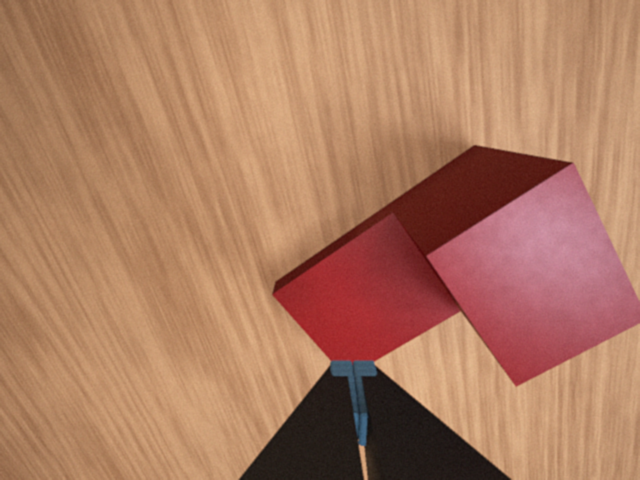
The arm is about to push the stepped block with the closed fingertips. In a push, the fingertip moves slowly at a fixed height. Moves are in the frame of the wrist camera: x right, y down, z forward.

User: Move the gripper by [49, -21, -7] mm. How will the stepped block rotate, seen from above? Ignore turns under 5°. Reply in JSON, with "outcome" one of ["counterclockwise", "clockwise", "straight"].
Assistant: {"outcome": "counterclockwise"}

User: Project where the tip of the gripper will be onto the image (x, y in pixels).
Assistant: [519, 313]

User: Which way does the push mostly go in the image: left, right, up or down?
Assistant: right

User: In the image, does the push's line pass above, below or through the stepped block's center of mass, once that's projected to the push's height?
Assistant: Below it
